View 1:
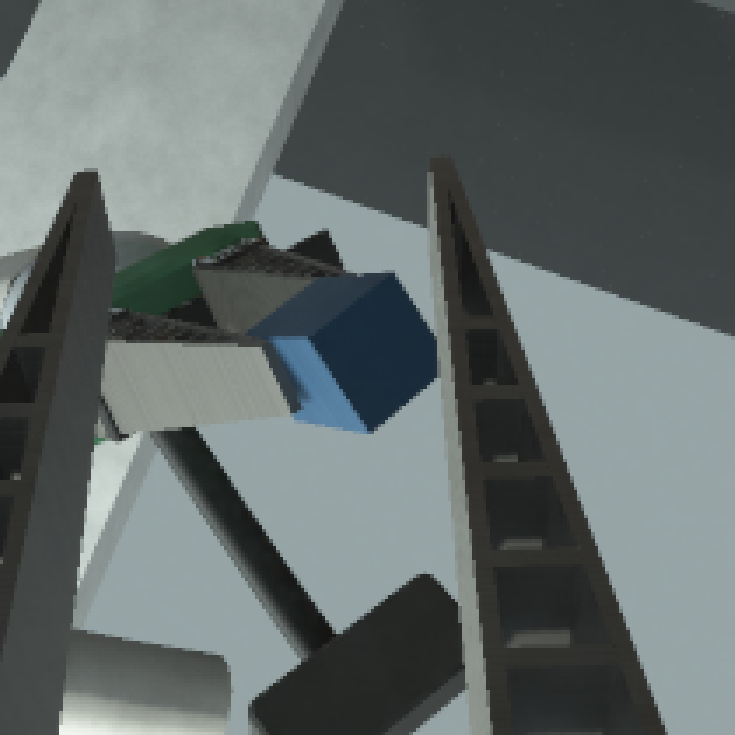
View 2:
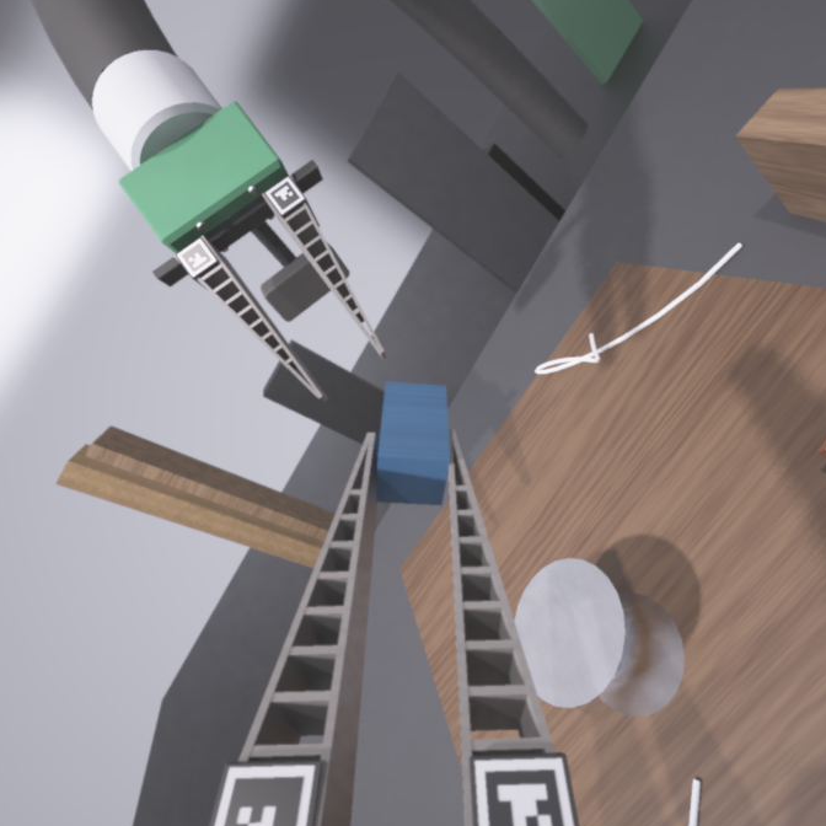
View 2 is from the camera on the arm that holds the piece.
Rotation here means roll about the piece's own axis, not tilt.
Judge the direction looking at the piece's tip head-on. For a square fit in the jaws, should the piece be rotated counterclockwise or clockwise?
Clockwise
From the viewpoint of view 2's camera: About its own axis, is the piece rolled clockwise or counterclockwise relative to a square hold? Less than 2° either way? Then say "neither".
Clockwise
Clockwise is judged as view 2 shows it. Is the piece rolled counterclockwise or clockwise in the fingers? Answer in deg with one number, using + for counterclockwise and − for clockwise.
-8.3
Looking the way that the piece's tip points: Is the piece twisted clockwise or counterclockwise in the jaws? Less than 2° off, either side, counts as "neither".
Clockwise
